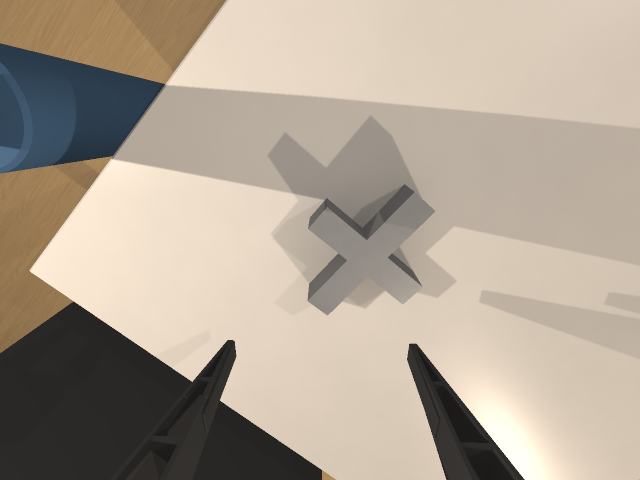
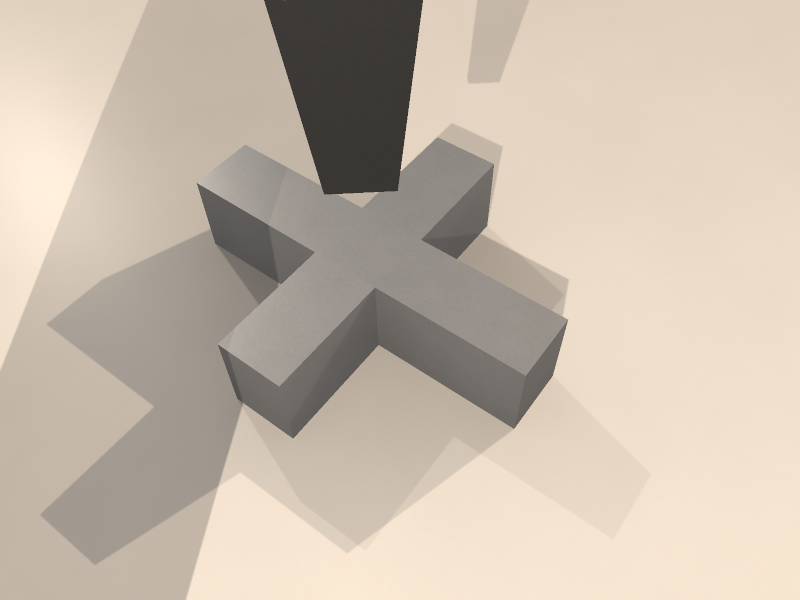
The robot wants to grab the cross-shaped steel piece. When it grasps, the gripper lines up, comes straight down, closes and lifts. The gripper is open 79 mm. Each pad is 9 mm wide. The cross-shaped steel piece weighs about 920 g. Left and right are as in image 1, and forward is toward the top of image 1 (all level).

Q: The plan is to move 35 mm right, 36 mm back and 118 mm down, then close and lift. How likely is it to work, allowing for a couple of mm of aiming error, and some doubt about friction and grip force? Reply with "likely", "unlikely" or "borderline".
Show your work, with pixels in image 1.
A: Open fingertips: (317, 286) and (408, 288)
Their height above the table: 7 mm
Way in: a finger hits the cross-shaped steel piece at (316, 304).
Answer: unlikely

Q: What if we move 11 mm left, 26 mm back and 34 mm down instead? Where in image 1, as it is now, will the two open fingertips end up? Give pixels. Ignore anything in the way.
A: (237, 342) and (369, 345)

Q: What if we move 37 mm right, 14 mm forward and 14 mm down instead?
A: (317, 305) and (481, 308)
